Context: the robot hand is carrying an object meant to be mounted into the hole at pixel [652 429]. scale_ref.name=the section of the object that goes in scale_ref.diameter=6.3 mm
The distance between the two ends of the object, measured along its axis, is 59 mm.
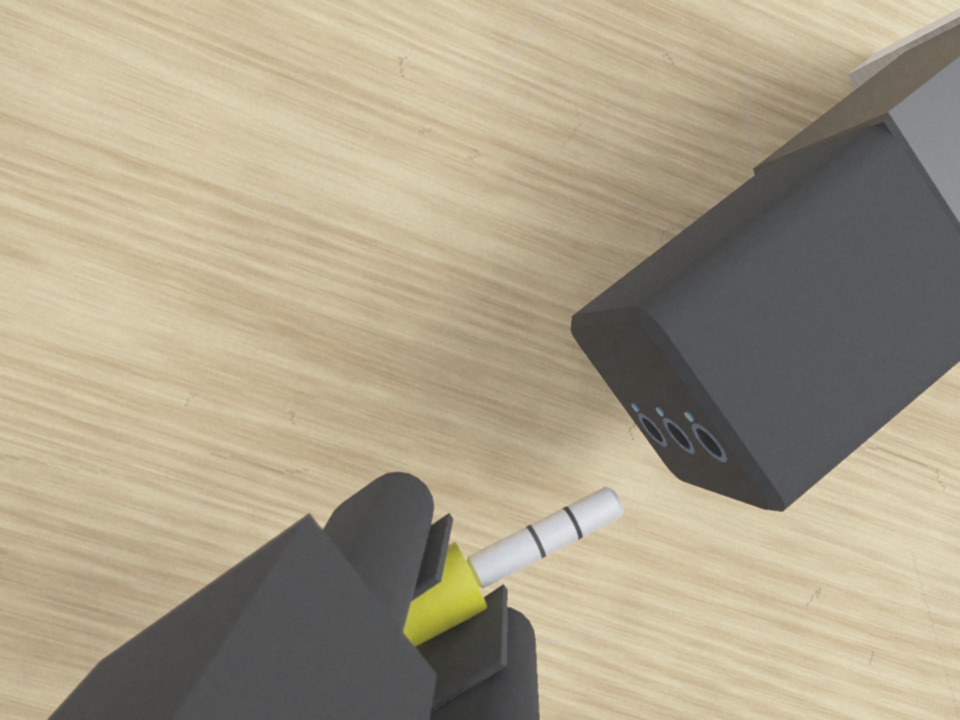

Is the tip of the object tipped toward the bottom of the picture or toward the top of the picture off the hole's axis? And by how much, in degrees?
down, 12°
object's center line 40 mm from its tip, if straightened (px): (444, 640)
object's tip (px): (617, 499)

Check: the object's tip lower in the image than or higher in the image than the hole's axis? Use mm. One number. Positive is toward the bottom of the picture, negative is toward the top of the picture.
6
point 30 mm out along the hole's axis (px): (542, 519)

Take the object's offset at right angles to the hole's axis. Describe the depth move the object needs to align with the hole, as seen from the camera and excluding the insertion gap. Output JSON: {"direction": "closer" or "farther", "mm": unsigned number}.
{"direction": "farther", "mm": 21}
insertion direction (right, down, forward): [0.79, -0.60, 0.15]
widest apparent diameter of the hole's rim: 32 px
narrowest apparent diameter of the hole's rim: 8 px
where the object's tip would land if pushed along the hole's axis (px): (694, 436)
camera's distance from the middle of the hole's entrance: 19.2 cm
